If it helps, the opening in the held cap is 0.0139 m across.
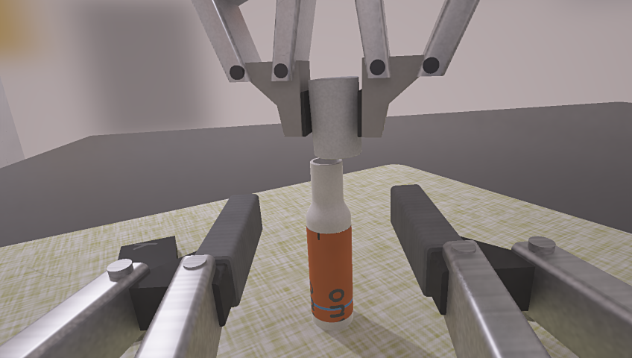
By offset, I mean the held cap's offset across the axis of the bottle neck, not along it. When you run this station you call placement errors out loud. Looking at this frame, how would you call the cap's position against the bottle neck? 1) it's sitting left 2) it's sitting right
2
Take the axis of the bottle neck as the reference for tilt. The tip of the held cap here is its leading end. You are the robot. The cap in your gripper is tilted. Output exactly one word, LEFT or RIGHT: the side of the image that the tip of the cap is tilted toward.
RIGHT
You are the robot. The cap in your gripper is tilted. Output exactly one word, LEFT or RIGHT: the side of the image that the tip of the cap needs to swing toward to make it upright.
LEFT
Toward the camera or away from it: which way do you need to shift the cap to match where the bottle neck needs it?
Away
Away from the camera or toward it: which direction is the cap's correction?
Away from the camera.
